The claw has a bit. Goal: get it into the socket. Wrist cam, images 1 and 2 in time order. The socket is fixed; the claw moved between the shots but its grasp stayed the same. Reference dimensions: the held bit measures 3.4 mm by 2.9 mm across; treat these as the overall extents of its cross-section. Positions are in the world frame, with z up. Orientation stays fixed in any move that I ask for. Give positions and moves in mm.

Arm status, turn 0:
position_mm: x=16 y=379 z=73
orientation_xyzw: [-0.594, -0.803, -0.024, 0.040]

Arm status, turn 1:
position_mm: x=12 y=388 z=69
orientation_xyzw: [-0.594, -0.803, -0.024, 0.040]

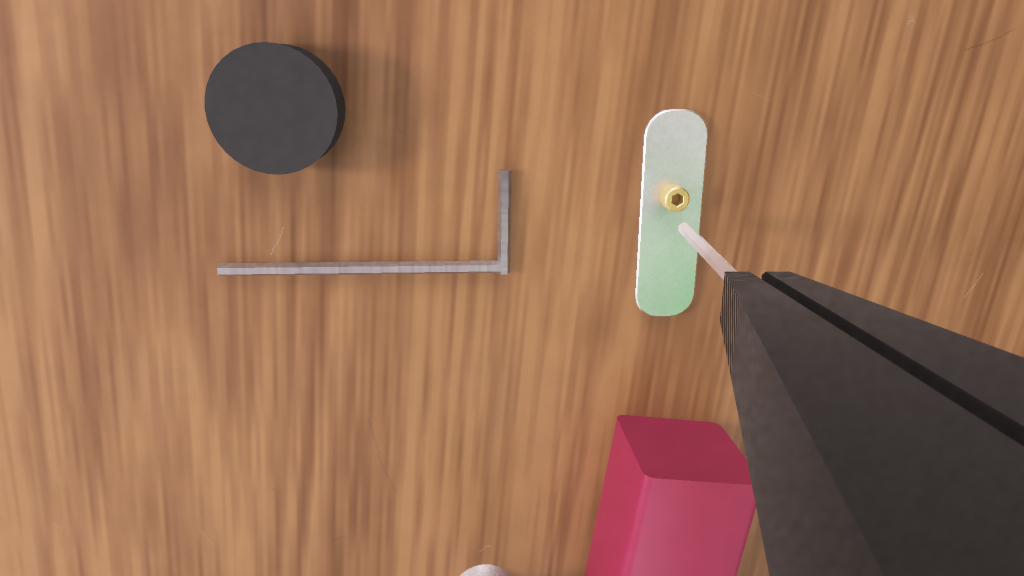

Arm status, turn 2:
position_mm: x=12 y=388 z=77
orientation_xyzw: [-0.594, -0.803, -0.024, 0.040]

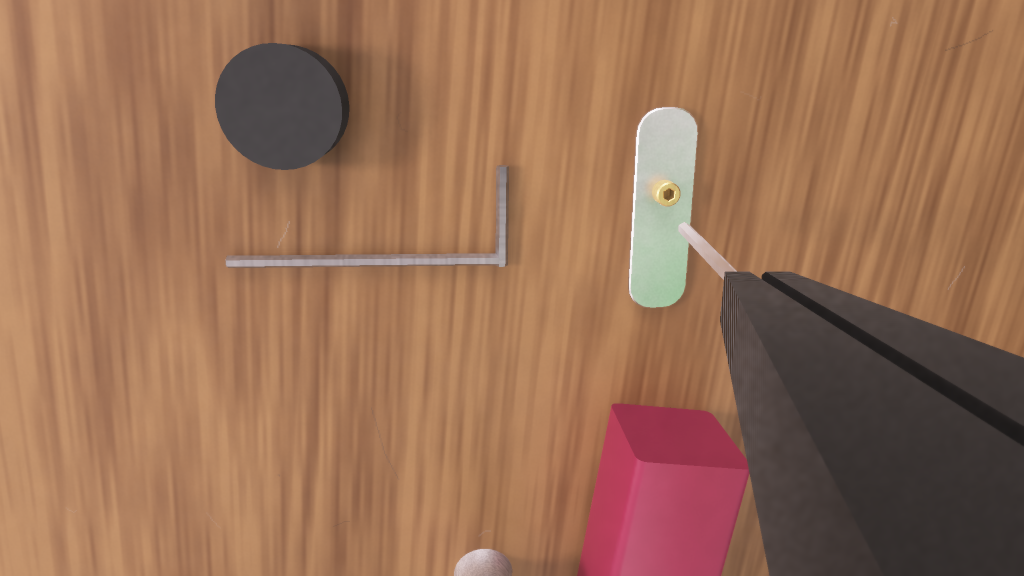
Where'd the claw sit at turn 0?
x=16 y=379 z=73
